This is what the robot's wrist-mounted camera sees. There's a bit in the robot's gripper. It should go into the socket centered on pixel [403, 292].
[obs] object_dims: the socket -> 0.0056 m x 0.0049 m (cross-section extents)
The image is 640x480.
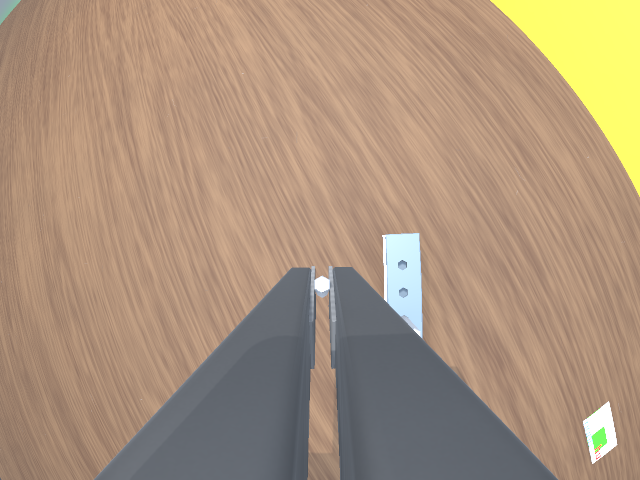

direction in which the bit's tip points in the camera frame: [0.01, 0.20, 0.98]
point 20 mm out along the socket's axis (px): (406, 293)

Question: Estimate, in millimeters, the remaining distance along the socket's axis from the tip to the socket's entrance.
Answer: Unclear when looking along the axis: about 15 to 33 mm. A side view would settle it.
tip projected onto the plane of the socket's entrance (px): (329, 291)

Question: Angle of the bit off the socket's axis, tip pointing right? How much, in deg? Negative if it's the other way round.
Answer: -10

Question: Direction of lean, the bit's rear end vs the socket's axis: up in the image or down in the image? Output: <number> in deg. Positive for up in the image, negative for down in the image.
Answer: 3

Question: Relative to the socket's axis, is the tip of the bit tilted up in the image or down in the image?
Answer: down

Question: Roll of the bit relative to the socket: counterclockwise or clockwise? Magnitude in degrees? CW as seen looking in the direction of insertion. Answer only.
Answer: 0°
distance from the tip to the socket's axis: 39.1 mm
